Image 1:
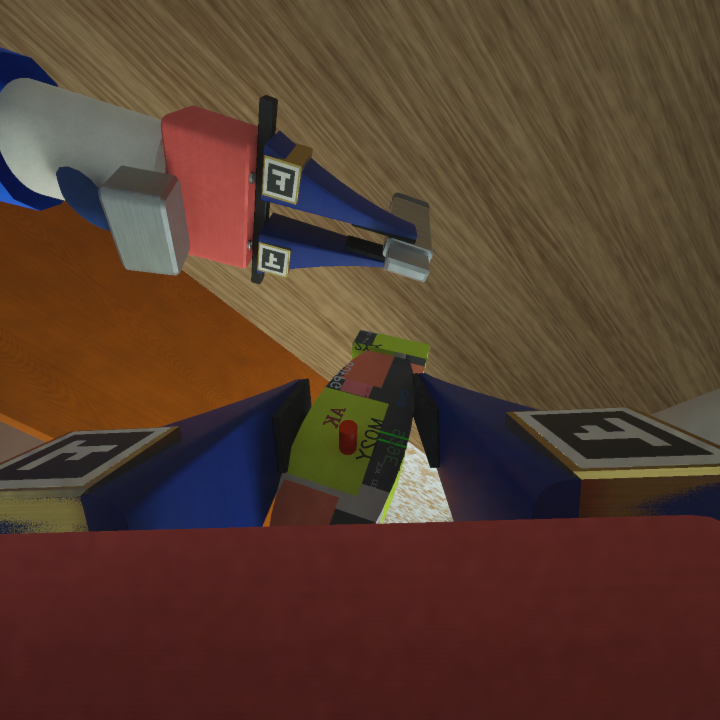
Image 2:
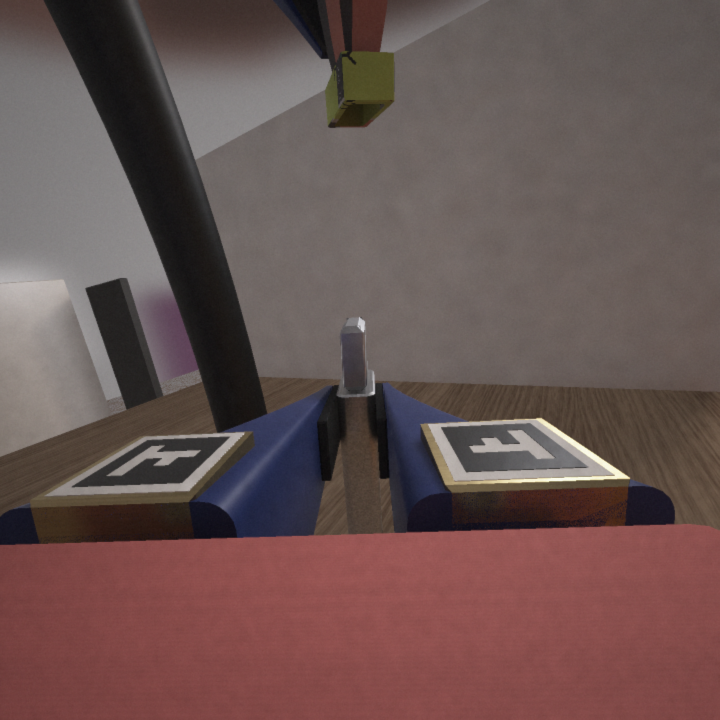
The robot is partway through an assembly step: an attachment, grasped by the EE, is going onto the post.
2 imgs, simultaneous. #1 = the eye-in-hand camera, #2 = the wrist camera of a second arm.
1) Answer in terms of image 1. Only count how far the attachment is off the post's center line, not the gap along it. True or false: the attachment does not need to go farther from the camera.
True

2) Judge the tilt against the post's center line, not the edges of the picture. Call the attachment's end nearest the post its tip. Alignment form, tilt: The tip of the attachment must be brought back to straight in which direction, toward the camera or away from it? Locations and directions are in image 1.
The tip must be brought back 3° toward the camera.

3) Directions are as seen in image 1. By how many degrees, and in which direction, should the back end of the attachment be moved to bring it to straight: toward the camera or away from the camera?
3°, away from the camera

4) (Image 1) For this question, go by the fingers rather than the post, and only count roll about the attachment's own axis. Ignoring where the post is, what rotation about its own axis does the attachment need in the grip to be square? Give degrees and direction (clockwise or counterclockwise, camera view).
6° counterclockwise

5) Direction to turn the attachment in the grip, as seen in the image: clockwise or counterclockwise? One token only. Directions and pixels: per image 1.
counterclockwise

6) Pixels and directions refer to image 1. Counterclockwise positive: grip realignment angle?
+6°

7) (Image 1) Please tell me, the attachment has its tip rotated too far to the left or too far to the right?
Too far to the right.

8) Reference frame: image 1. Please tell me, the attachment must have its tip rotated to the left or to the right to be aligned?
To the left.

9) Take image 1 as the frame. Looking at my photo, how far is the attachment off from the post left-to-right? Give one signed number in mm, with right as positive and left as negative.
-4 mm

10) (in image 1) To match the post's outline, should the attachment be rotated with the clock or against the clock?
with

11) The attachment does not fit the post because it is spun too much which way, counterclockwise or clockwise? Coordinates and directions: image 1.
counterclockwise
